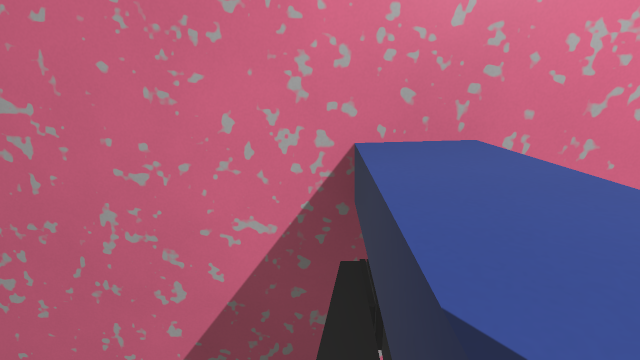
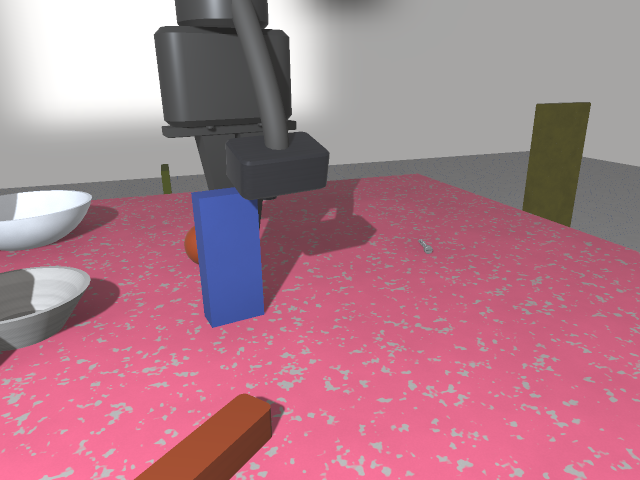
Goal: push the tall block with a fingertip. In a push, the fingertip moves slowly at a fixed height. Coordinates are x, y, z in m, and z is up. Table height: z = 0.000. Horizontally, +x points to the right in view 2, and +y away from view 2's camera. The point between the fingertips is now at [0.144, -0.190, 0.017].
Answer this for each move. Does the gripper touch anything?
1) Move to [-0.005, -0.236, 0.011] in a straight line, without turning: Yes.
